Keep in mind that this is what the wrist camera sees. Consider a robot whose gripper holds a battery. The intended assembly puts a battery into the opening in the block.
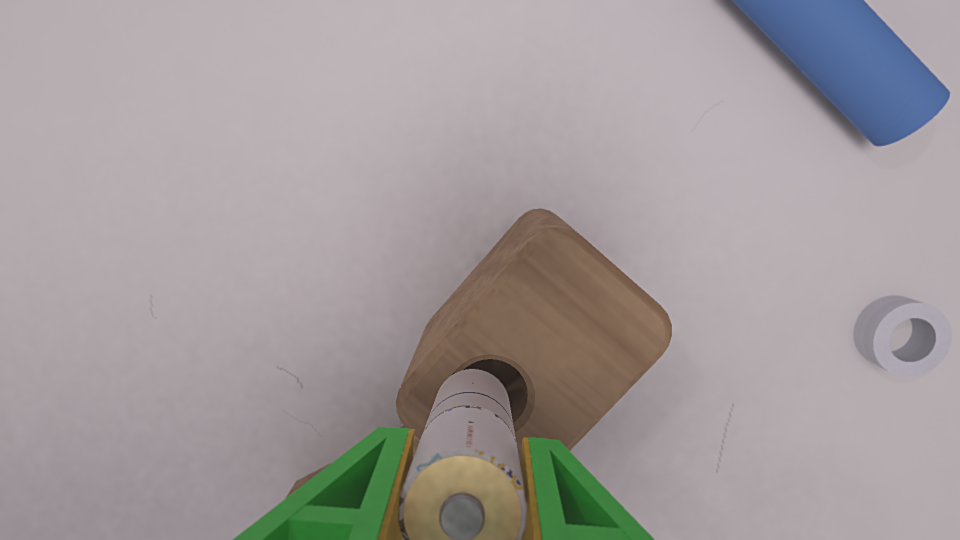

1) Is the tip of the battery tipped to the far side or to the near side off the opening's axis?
Far side

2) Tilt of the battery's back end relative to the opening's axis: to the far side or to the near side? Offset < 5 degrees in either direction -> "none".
Near side

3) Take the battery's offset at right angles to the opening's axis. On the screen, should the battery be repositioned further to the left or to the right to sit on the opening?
It should be repositioned further to the right.

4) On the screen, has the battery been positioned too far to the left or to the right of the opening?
It has been positioned too far to the left.

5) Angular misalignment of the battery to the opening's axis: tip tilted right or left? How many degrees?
0 degrees
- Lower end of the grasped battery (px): (472,405)
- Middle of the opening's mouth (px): (490,397)
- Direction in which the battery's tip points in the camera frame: [0.01, -0.01, 1.00]
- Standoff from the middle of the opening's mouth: 4.7 mm
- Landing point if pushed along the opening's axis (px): (473,396)
